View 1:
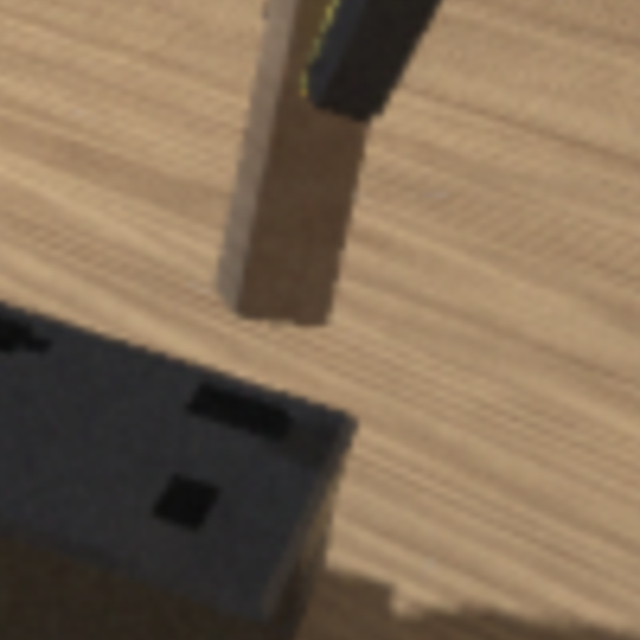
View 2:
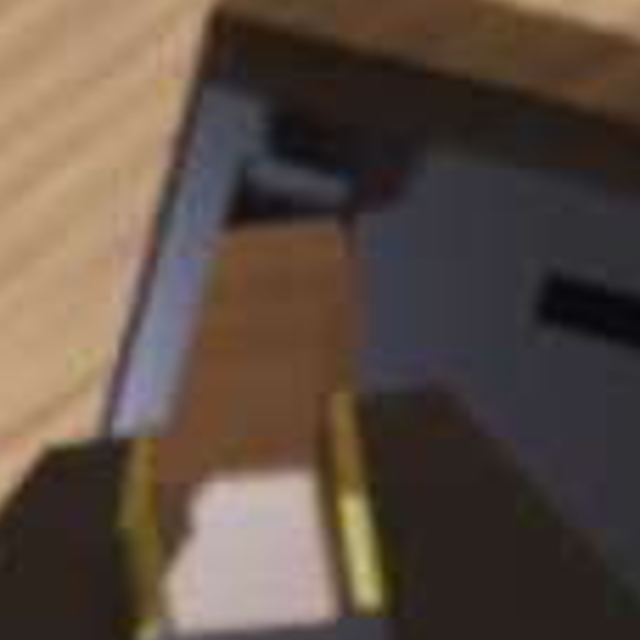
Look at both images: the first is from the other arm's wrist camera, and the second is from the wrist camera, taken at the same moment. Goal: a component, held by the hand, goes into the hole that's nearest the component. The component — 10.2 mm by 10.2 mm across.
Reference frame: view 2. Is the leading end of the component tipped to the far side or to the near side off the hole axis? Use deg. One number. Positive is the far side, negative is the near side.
-4
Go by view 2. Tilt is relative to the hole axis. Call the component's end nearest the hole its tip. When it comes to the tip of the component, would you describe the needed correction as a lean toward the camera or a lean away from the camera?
Away
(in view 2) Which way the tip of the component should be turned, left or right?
It should be turned to the left.
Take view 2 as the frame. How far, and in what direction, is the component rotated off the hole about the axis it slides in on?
24 degrees counterclockwise
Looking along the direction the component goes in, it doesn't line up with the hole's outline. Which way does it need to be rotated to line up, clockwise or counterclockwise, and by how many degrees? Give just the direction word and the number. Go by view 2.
clockwise 24
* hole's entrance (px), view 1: [240, 410]
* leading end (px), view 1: [269, 309]
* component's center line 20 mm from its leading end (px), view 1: [307, 123]
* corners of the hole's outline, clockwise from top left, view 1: [202, 380], [296, 410], [280, 442], [182, 410]
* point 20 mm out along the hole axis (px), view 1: [290, 234]
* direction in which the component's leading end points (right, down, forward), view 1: [-0.17, 0.95, 0.25]
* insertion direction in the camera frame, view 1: [-0.23, 0.92, 0.32]
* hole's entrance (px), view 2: [286, 228]
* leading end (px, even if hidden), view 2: [287, 282]
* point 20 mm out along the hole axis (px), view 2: [285, 326]
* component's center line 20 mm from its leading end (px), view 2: [265, 415]
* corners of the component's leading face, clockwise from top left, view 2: [220, 234], [336, 221], [354, 330], [239, 342]
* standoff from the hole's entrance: 11.6 mm
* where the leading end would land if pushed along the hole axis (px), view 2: [288, 228]
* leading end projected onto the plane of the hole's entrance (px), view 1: [240, 411]
